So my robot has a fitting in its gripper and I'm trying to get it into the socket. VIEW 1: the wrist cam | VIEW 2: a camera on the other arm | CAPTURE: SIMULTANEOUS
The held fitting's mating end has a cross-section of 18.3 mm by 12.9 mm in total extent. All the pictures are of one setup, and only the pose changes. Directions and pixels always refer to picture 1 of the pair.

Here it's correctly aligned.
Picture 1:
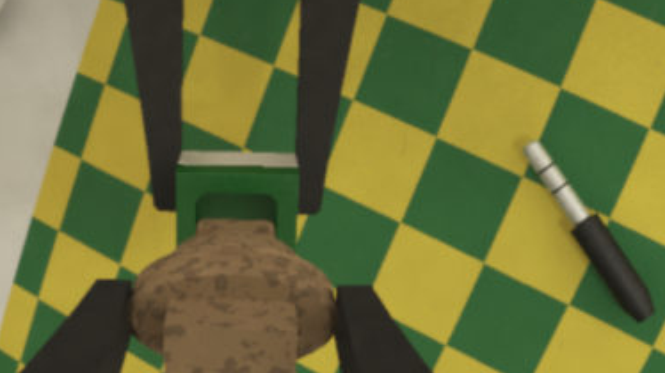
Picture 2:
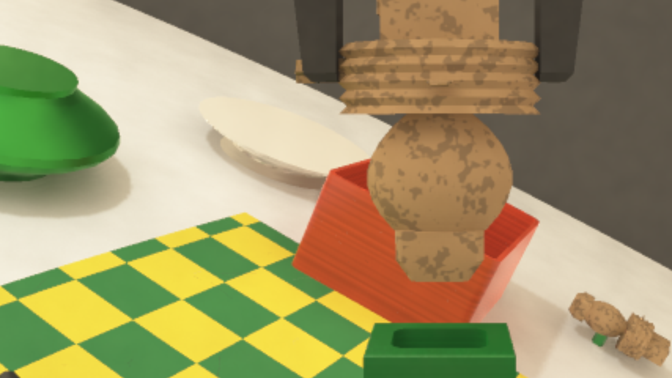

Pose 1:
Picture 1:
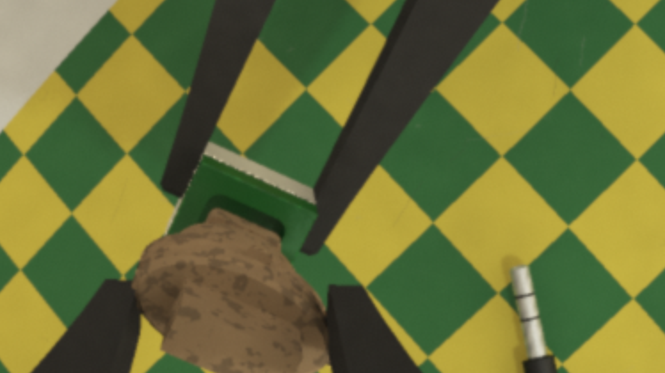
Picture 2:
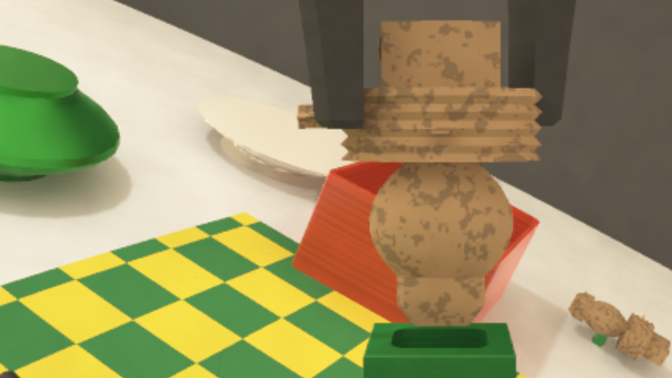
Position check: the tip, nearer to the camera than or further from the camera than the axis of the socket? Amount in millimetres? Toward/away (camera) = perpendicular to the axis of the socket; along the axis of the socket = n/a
0 mm
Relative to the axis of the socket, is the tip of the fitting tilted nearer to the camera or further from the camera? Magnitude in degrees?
0 degrees
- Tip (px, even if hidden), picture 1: [237, 238]
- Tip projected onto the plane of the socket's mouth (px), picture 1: [237, 232]

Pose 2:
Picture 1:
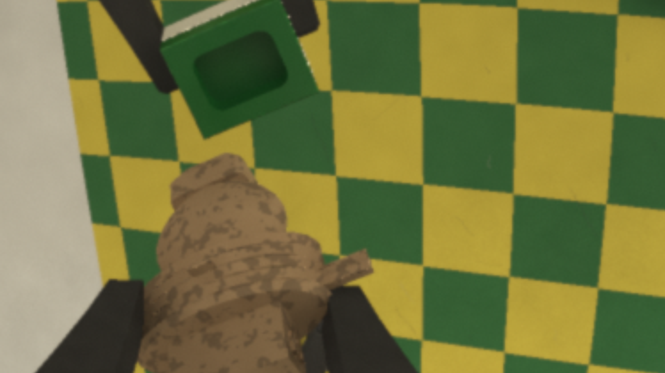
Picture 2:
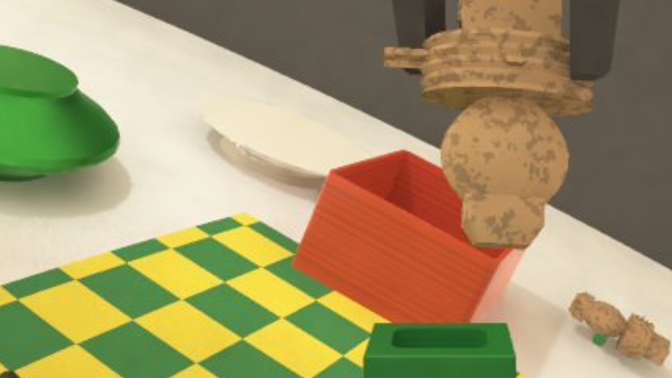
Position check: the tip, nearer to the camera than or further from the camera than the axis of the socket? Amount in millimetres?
Further, 19 mm
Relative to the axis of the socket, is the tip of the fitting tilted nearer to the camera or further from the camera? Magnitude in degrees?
Nearer, 17 degrees
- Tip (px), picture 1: [213, 173]
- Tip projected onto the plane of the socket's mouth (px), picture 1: [213, 146]

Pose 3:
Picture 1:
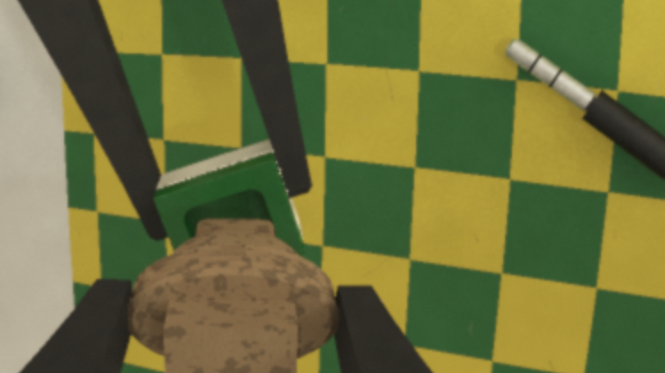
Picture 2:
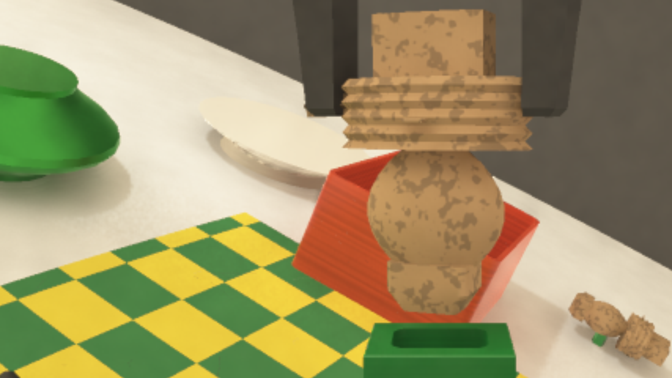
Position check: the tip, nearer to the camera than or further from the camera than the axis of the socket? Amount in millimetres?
Further, 1 mm
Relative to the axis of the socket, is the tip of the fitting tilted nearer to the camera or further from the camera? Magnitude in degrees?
0 degrees
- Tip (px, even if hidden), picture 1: [235, 239]
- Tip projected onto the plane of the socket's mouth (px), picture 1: [236, 231]
